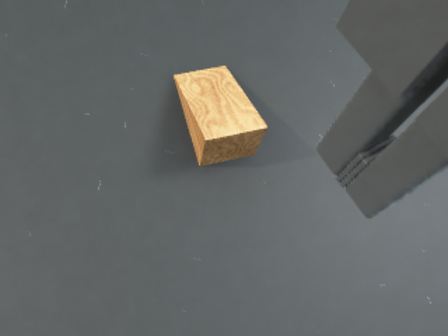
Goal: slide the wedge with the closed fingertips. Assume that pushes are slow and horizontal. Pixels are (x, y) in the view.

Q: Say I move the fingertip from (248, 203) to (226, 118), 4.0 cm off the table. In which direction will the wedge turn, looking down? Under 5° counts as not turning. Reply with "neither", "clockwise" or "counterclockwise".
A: neither
